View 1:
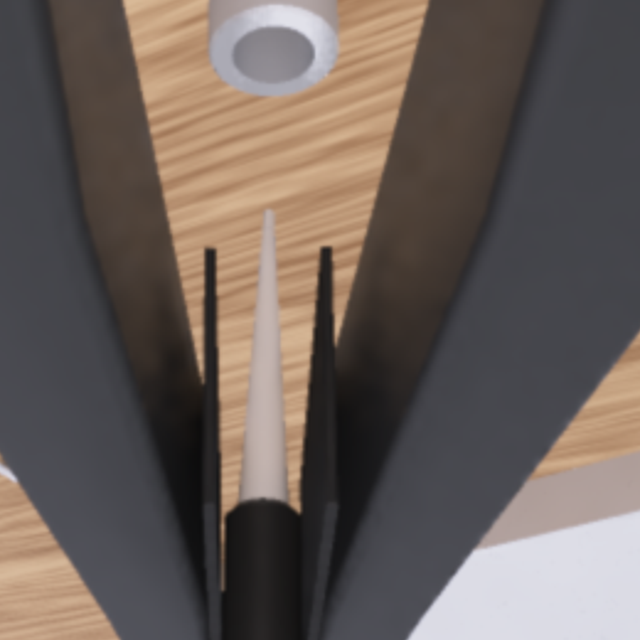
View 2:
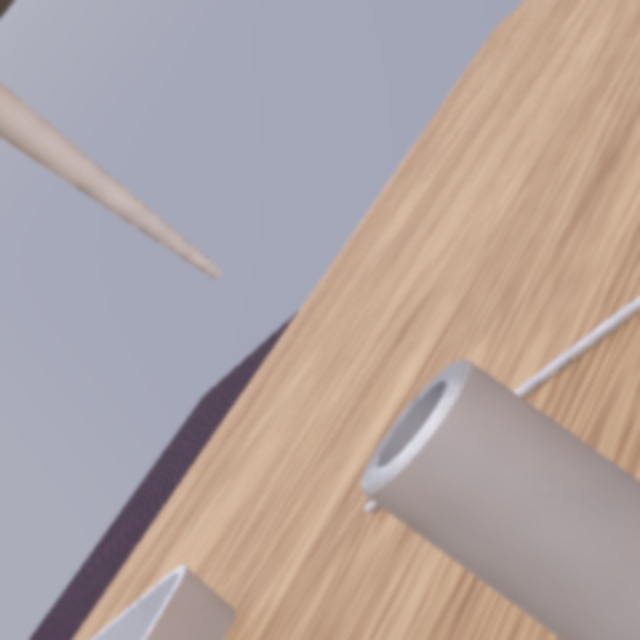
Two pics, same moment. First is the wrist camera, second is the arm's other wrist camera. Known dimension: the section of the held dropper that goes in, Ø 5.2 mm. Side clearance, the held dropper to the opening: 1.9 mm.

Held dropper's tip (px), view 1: (268, 212)
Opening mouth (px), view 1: (273, 55)
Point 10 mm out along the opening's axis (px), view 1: (274, 133)
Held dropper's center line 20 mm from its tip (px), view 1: (265, 383)
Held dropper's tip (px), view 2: (219, 275)
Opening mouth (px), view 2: (411, 424)
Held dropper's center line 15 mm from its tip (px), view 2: (78, 170)
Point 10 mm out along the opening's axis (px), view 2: (310, 351)
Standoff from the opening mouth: 2.0 cm
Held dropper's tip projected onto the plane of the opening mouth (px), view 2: (416, 417)
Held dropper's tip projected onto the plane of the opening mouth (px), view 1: (267, 54)

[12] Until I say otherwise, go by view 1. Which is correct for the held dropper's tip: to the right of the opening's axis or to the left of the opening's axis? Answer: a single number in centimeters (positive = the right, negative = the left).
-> -0.1

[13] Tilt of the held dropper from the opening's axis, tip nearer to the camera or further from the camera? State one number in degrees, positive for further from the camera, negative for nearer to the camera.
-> -0.3

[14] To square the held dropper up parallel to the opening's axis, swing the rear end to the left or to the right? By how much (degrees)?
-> 1.4 degrees right

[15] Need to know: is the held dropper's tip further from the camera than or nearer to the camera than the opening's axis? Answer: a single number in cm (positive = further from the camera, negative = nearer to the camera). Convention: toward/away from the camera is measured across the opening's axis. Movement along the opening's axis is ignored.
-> 0.0
